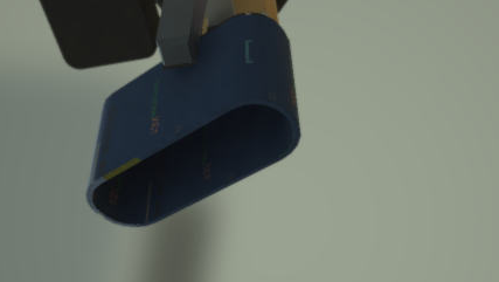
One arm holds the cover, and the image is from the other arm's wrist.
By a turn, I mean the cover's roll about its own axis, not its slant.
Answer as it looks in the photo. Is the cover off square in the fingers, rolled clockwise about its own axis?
No
